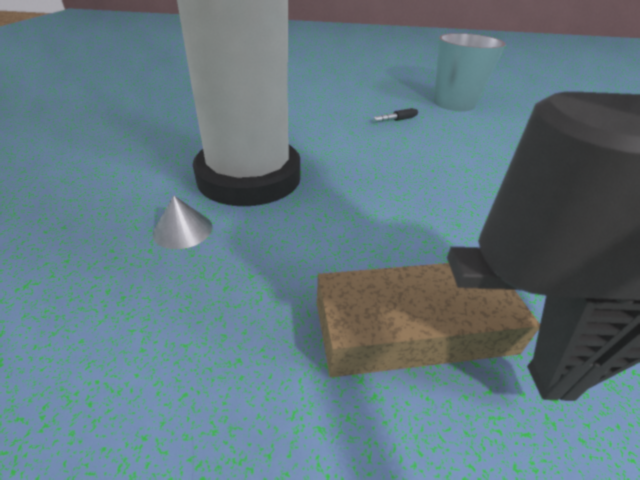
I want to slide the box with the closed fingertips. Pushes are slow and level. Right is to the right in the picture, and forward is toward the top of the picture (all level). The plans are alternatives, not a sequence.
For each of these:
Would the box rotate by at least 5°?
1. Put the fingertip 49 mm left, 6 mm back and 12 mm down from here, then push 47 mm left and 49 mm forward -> Yes.
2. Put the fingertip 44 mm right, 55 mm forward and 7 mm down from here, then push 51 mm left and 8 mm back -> No.
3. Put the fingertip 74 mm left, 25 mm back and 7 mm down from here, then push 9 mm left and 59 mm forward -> Yes.
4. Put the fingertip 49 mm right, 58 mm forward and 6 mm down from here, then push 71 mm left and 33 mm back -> Yes.
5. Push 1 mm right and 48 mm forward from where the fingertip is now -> Yes.
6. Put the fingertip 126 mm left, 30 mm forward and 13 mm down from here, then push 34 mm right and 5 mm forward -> No.
